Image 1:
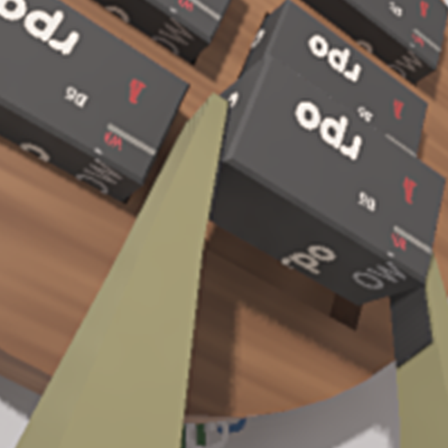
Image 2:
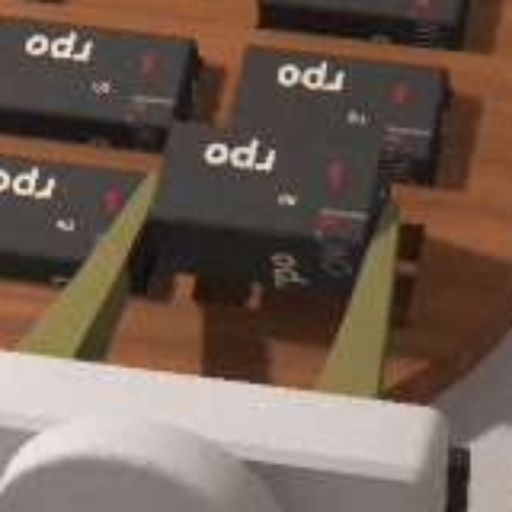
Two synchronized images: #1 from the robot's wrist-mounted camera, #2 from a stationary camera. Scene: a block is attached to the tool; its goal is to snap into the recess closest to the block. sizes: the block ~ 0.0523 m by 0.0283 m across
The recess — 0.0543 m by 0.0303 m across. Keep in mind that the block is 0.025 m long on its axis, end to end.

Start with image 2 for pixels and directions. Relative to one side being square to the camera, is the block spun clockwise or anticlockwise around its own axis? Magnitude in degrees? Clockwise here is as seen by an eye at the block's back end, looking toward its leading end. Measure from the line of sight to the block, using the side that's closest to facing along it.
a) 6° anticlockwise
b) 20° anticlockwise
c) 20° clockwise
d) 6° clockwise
c

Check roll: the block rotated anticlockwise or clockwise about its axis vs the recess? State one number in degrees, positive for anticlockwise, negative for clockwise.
0

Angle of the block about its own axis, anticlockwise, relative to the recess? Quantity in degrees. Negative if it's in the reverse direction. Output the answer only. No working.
0

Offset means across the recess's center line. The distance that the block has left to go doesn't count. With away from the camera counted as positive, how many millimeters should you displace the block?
-2 mm

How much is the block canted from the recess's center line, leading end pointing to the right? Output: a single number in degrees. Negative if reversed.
0

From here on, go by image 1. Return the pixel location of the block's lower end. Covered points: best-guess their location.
(285, 204)

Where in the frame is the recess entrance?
(287, 230)

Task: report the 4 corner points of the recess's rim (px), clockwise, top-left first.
(216, 125), (381, 230), (356, 331), (171, 230)

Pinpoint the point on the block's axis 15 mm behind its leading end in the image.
(322, 184)

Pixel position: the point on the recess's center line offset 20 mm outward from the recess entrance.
(334, 206)

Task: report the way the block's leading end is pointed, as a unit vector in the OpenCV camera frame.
[-0.60, 0.34, 0.72]

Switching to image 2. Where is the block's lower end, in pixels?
(277, 237)

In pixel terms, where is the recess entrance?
(308, 262)

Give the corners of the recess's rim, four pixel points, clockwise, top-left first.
(214, 198), (426, 225), (405, 328), (190, 300)

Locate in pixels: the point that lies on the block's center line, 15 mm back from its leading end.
(271, 204)

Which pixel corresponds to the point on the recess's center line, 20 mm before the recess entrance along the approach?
(301, 218)

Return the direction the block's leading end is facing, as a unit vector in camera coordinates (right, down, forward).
[0.04, 0.40, 0.91]

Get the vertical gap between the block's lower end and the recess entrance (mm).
10 mm

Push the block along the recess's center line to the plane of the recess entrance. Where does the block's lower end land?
(281, 258)

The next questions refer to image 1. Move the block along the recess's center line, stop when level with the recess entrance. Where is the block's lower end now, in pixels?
(264, 215)
